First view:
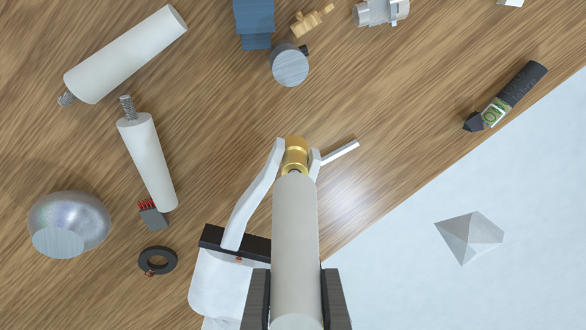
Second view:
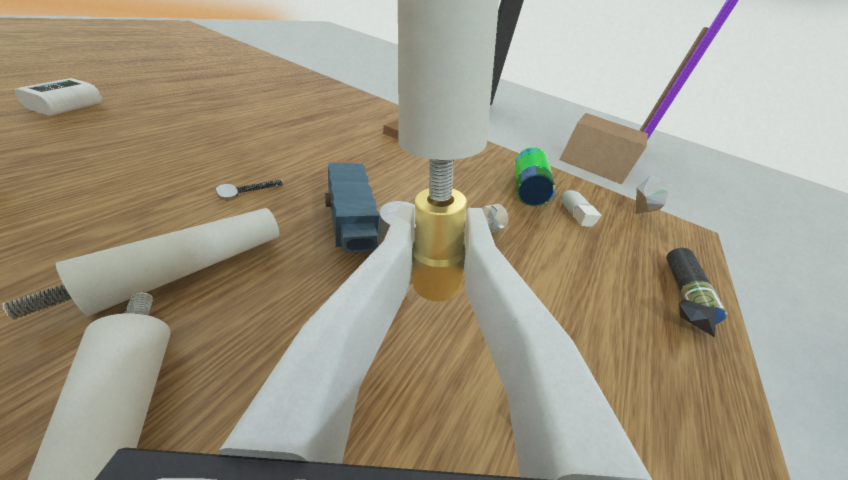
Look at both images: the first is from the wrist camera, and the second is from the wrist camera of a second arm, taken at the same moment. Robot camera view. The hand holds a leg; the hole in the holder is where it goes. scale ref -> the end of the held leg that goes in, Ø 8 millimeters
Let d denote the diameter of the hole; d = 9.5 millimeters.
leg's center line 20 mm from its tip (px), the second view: (442,137)
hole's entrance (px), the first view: (294,174)
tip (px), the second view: (440,195)
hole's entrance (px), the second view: (440,199)
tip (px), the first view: (294,174)
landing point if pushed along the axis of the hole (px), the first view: (294,174)
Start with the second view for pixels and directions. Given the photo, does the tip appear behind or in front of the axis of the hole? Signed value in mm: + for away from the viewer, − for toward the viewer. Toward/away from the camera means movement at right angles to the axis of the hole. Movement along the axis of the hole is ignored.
0.5
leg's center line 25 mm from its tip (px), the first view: (294,196)
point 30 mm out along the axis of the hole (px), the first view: (294,201)
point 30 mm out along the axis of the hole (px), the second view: (444,107)
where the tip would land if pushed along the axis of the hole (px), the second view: (440,198)
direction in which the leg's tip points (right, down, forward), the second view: [0.00, 0.78, 0.63]
